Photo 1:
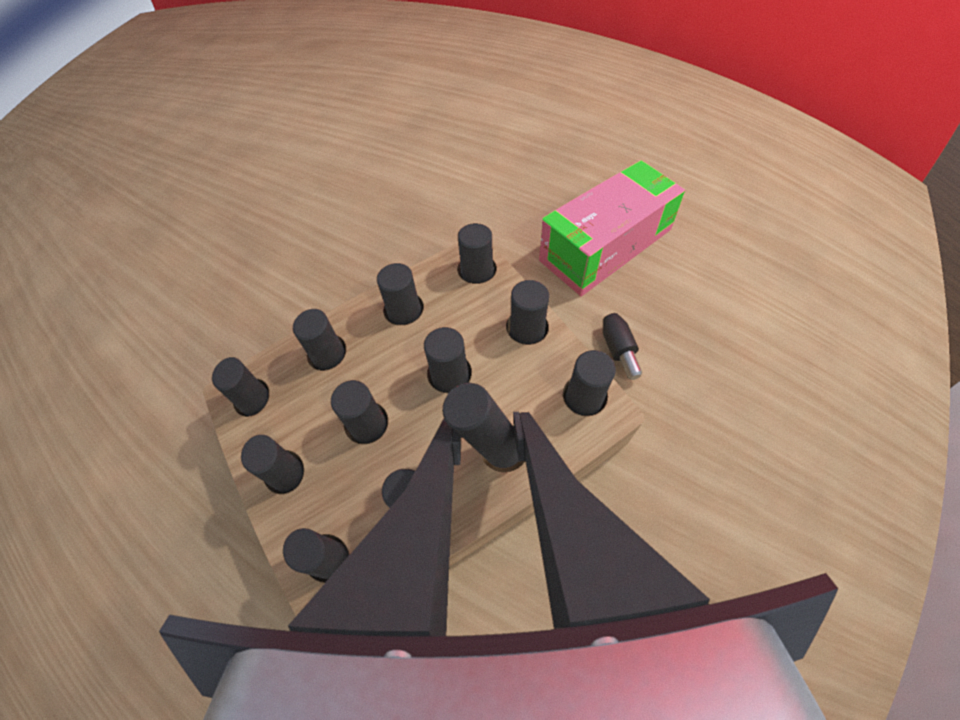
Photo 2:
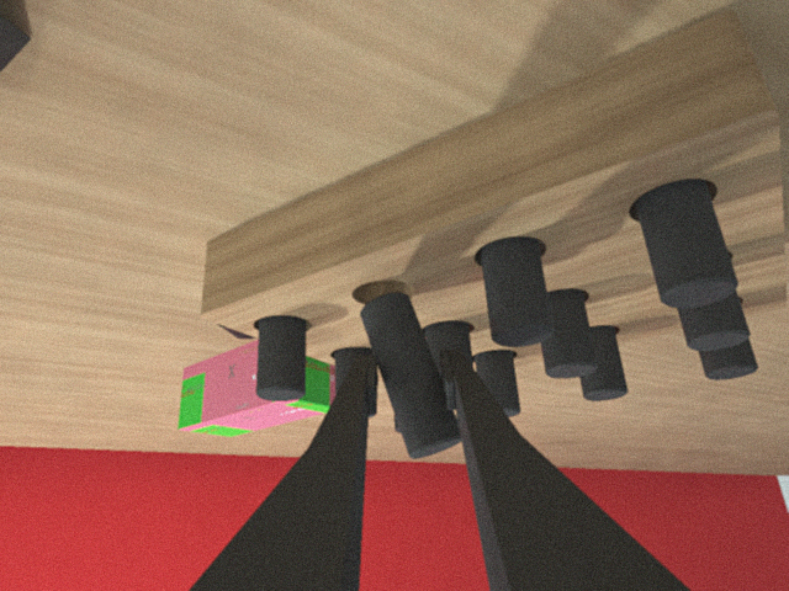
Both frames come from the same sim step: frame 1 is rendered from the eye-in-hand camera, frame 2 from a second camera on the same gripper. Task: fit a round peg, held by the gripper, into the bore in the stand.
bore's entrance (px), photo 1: [504, 448]
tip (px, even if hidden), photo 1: [504, 448]
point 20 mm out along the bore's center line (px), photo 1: [505, 431]
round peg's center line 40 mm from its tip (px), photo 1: [472, 413]
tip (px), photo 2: [384, 304]
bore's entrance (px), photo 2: [383, 293]
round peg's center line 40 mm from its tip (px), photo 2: [428, 425]
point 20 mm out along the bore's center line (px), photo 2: [386, 353]
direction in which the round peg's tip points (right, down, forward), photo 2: [-0.33, -0.86, 0.39]
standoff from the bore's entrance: 4.2 mm
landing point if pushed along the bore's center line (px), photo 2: [383, 292]
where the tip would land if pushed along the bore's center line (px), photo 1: [504, 452]
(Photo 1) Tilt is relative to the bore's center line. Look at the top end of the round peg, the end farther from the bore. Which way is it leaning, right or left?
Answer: Left
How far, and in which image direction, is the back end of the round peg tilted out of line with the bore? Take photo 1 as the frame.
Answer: 16° to the left
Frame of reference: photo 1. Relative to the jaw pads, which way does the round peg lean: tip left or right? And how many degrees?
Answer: right, 16°
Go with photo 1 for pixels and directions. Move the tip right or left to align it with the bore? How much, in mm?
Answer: left, 0.1 mm
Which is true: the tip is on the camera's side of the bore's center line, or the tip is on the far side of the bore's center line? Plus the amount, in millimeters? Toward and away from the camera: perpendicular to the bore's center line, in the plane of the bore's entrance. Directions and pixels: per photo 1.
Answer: camera's side, 1.4 mm
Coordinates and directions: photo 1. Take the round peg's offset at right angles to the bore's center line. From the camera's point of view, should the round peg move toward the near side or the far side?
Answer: Toward the far side.
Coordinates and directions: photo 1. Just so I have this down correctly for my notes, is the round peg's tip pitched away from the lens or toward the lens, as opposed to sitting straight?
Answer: Away
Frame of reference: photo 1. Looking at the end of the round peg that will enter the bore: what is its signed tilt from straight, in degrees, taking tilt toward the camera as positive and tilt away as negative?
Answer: -2°
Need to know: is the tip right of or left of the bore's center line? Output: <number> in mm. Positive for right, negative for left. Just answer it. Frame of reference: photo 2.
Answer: -0.1
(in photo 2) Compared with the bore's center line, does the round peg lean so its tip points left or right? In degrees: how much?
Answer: left, 16°
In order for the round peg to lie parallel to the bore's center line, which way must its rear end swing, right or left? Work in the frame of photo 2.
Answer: left
